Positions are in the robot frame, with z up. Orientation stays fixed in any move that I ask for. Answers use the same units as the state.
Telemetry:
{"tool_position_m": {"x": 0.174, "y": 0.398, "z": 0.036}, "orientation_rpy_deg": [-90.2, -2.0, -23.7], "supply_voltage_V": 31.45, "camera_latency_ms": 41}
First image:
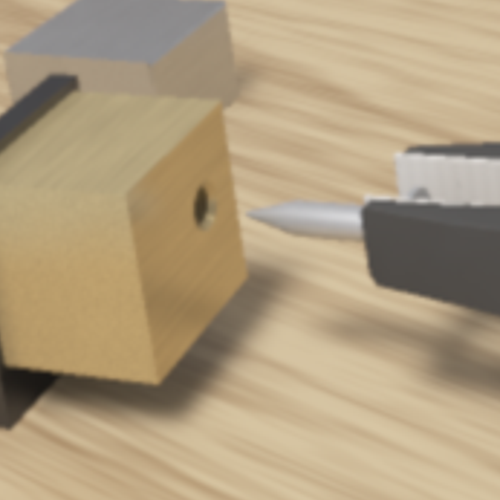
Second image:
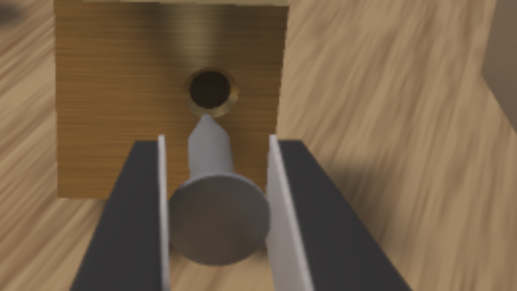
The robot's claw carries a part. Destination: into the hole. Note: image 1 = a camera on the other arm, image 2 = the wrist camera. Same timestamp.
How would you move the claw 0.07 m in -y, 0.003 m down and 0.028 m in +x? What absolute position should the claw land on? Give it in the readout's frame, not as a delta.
{"x": 0.202, "y": 0.328, "z": 0.033}
